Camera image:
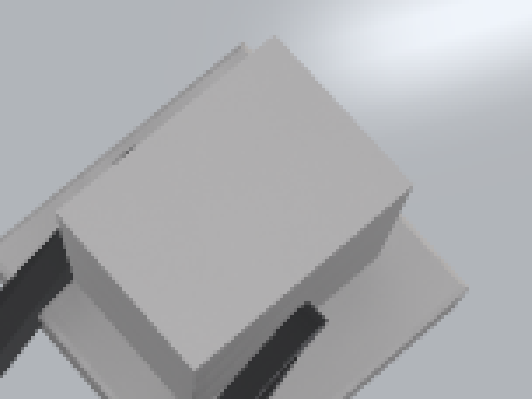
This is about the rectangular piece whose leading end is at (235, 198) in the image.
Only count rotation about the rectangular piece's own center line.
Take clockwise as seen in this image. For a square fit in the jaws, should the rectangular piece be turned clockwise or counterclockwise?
counterclockwise
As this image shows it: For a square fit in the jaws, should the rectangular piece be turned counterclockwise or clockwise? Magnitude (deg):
counterclockwise, 5 degrees
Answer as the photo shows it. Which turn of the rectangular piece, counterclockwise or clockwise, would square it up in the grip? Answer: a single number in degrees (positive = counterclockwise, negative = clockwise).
5
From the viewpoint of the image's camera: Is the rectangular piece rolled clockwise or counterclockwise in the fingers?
clockwise
